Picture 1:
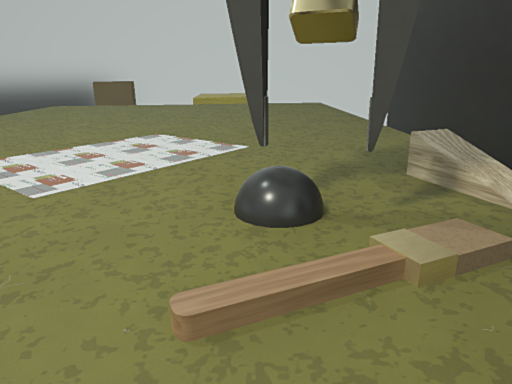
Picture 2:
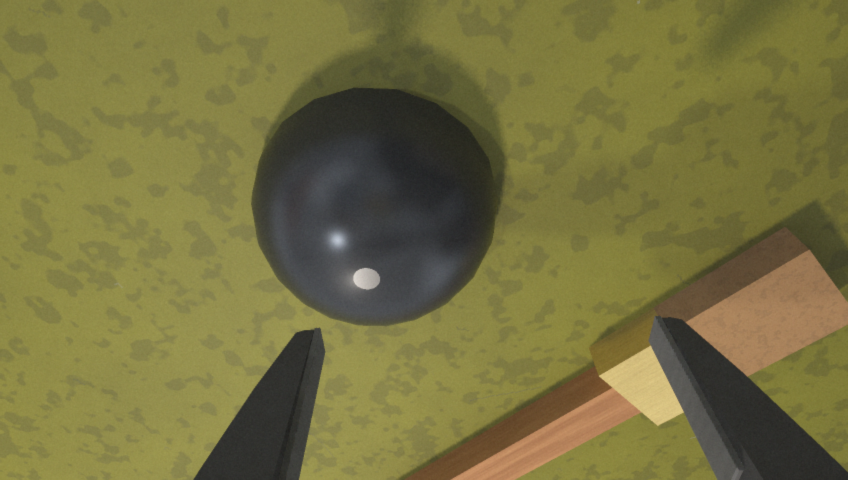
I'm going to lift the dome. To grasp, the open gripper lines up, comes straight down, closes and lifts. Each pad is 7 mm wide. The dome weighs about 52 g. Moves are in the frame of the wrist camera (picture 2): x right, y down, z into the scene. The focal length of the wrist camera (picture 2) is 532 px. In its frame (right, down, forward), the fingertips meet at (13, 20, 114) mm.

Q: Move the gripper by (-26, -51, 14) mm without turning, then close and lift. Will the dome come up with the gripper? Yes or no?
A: No

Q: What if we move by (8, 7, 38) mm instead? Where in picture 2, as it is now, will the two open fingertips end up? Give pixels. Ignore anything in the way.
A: (375, 338) and (620, 329)
